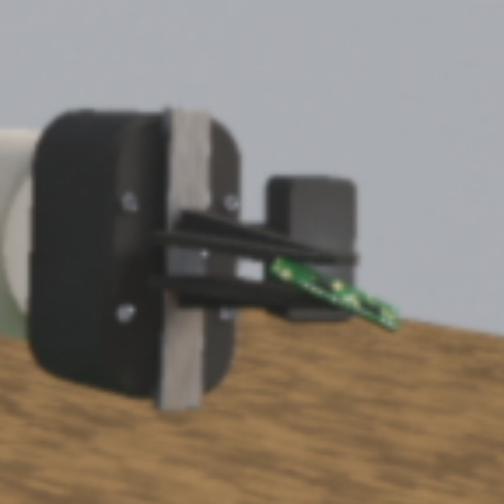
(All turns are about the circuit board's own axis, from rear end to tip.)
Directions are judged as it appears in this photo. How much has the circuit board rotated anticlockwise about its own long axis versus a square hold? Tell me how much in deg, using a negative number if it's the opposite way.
-22
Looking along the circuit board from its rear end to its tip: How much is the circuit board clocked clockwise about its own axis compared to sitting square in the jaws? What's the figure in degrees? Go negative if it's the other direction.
-22
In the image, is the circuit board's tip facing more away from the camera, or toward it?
Toward
